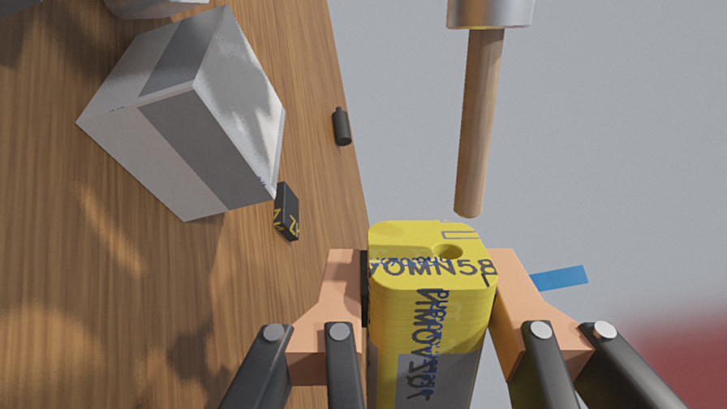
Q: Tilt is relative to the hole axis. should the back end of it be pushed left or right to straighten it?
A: right

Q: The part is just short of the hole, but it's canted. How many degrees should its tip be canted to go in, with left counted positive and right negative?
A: +2°

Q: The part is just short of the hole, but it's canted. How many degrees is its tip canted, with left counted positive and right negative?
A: -2°

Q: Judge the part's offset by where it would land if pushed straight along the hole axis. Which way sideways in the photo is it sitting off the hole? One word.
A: right

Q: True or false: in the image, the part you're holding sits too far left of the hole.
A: False

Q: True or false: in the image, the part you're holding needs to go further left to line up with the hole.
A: True
